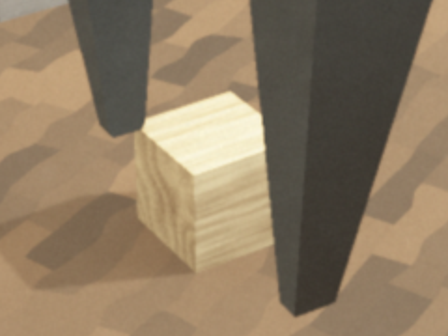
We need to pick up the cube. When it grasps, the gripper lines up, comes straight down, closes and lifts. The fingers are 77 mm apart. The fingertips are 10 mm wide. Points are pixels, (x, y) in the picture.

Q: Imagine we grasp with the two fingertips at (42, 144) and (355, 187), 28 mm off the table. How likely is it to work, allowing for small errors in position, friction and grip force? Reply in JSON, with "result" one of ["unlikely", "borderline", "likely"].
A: {"result": "unlikely"}
